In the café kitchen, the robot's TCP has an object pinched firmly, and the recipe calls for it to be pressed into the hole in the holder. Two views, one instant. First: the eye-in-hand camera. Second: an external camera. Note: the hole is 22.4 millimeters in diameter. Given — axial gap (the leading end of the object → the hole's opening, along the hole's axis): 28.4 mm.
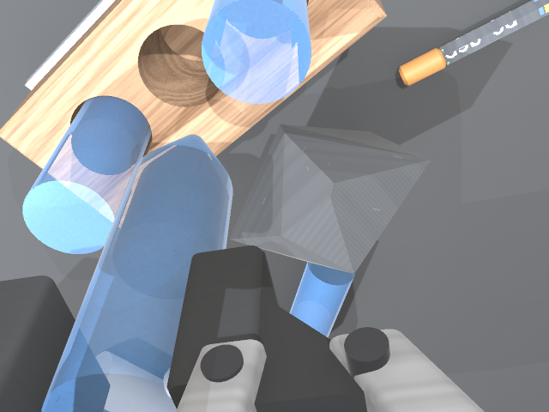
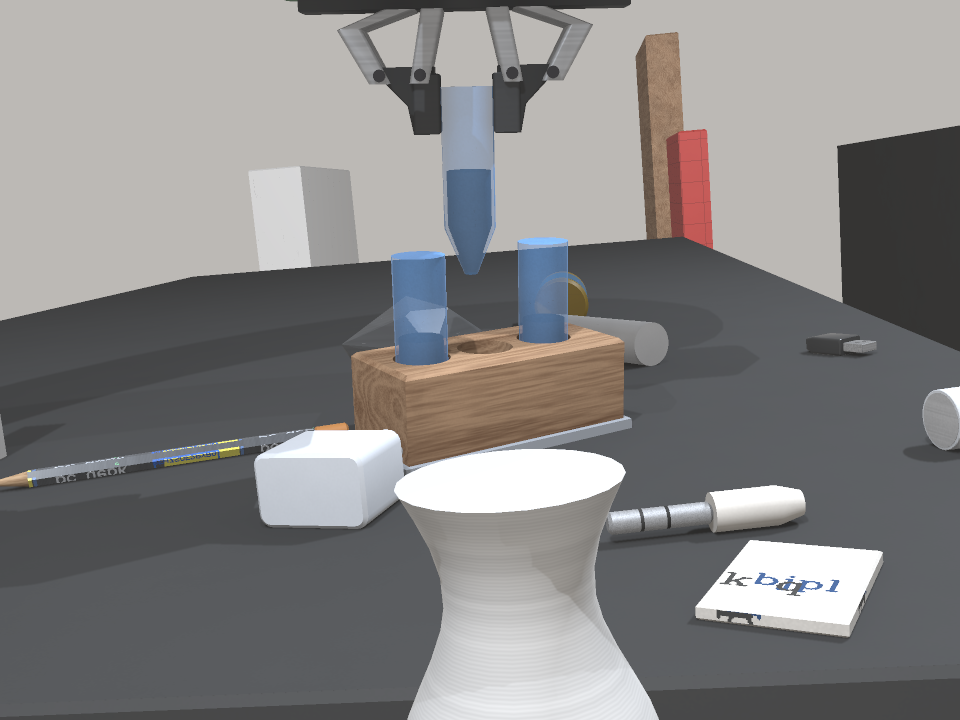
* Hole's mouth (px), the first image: (181, 67)
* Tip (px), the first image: (193, 144)
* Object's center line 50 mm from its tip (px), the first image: (153, 302)
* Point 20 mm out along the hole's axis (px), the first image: (169, 101)
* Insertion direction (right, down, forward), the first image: [0.01, -0.58, 0.82]
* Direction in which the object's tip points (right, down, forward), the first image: [0.01, -0.58, 0.82]
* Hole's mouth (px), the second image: (484, 347)
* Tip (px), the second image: (471, 273)
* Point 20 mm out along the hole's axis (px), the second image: (483, 297)
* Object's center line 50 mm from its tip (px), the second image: (468, 145)
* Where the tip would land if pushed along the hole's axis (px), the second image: (472, 342)
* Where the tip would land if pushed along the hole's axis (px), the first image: (206, 90)
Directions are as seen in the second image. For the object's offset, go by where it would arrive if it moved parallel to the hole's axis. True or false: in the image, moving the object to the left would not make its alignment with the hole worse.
False
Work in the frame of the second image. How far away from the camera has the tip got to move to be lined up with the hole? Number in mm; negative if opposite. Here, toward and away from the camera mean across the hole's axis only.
-7
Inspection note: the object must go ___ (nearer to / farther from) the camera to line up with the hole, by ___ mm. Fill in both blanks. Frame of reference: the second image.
Nearer to, 7 mm
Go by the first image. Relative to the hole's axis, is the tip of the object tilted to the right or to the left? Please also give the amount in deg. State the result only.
0 degrees
